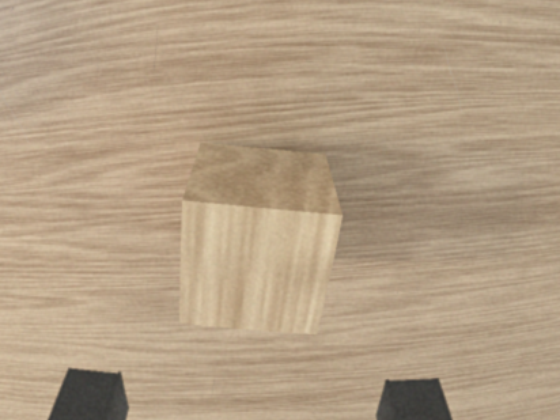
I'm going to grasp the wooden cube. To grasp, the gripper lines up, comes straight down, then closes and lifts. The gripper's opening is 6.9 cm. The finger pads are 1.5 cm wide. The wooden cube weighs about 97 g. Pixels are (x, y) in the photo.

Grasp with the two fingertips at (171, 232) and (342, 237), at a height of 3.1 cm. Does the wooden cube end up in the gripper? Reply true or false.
true
